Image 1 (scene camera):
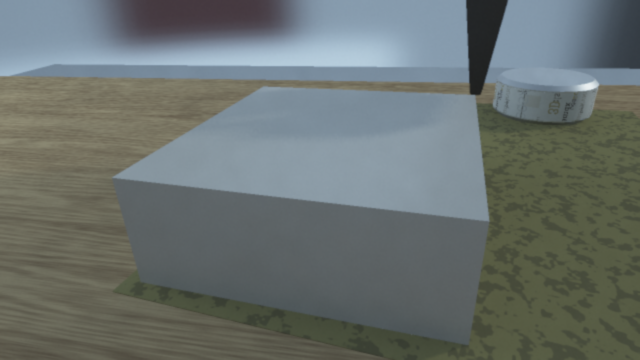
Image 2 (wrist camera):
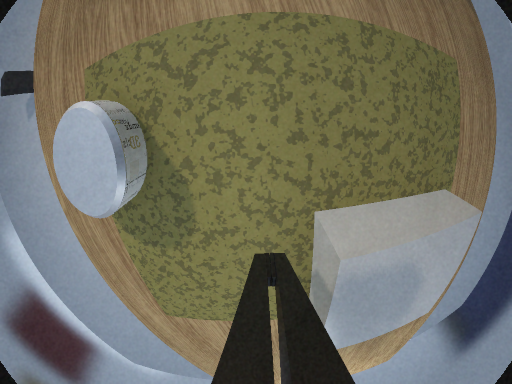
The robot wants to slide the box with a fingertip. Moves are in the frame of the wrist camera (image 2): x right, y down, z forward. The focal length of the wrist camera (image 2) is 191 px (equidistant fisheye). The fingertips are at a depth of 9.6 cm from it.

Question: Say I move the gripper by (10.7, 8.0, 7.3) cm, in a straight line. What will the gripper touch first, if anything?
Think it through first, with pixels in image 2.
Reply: Path of the gripper's tip: (269, 256) to (358, 294)
Height above the table: 4.7 cm to 0.8 cm
After 4.3 cm, a finger hits the box at (335, 288).
Answer: The box

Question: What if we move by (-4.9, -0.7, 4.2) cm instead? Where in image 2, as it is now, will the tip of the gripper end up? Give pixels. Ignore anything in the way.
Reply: (201, 228)

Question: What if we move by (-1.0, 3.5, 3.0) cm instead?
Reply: (251, 287)
